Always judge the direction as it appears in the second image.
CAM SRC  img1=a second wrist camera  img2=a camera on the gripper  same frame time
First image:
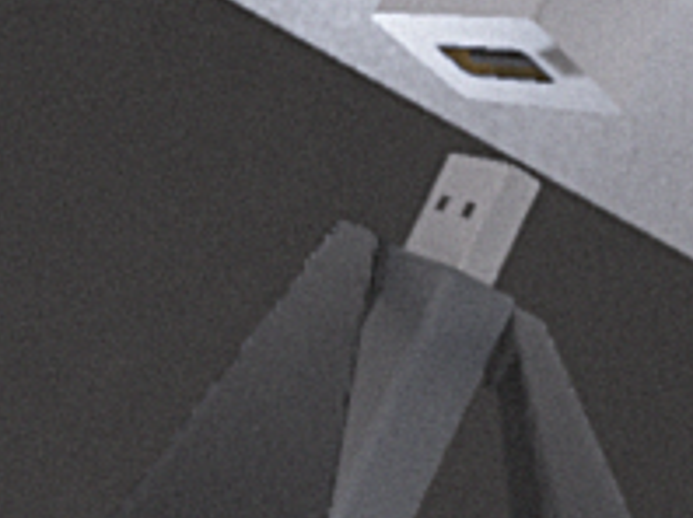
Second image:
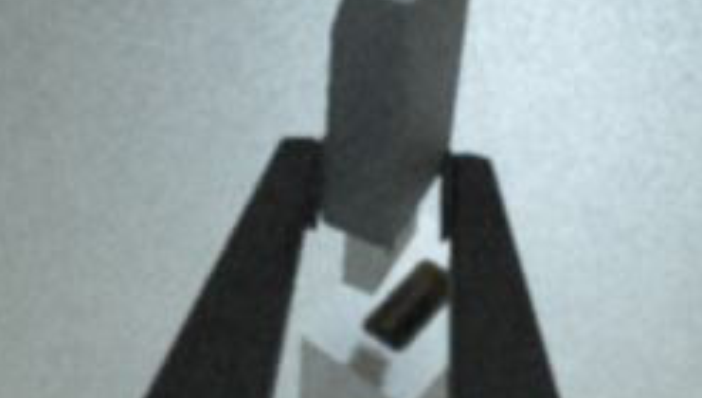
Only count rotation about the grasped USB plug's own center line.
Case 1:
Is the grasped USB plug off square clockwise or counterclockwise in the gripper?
clockwise
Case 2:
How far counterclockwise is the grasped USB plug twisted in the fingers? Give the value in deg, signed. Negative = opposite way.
-23
